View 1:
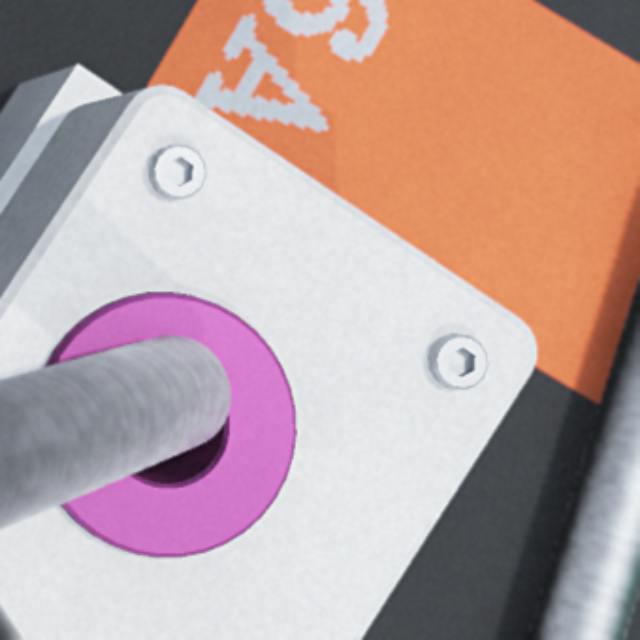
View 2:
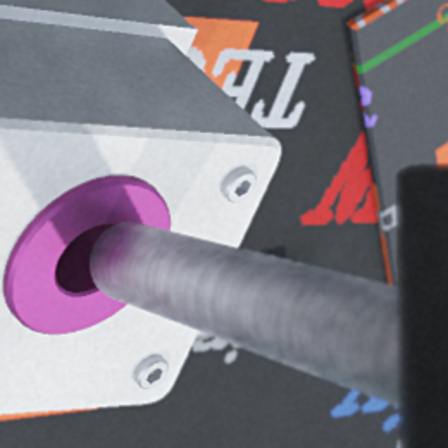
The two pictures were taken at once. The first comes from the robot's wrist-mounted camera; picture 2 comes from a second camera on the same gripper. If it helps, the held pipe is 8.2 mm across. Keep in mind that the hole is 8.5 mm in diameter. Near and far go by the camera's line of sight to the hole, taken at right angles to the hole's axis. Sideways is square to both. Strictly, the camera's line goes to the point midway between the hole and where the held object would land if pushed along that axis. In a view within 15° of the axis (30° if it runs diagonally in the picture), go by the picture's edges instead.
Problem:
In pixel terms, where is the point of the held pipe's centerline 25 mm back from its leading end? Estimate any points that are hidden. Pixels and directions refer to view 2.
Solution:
[214, 288]

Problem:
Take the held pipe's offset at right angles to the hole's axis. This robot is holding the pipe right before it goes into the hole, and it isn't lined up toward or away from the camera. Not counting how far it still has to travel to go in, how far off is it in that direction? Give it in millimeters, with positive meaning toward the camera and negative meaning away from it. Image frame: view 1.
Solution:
+1.0 mm

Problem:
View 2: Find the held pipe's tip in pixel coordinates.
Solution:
[127, 261]

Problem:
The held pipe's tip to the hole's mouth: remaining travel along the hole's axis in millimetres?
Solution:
2.5 mm

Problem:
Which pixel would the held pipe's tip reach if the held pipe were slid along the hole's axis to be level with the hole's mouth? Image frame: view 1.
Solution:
[165, 388]

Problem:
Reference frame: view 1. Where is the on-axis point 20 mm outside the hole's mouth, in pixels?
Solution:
[254, 460]

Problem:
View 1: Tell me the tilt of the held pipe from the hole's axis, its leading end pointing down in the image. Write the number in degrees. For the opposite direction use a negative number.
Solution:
-13.3

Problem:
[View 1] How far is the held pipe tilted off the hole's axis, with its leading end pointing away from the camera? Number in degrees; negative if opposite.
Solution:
+32.2

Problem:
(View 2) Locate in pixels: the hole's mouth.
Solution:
[93, 260]

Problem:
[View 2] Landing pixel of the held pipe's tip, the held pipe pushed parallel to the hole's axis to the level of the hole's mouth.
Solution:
[115, 247]

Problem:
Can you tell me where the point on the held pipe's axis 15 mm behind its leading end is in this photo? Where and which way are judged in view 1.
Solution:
[98, 418]

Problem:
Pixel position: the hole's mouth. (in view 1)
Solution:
[167, 425]

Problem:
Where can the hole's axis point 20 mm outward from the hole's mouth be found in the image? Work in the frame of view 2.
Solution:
[196, 378]

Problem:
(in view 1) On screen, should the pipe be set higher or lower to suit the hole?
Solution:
lower

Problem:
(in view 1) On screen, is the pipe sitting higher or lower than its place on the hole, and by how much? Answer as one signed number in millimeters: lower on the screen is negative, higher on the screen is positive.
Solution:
+2.5 mm

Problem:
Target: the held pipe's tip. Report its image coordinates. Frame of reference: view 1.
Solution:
[174, 391]

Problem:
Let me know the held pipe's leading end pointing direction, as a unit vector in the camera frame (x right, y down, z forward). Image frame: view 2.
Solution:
[-0.45, 0.06, 0.89]

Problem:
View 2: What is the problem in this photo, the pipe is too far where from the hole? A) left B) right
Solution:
B

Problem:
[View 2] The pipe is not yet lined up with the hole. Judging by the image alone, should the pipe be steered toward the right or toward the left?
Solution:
Toward the left
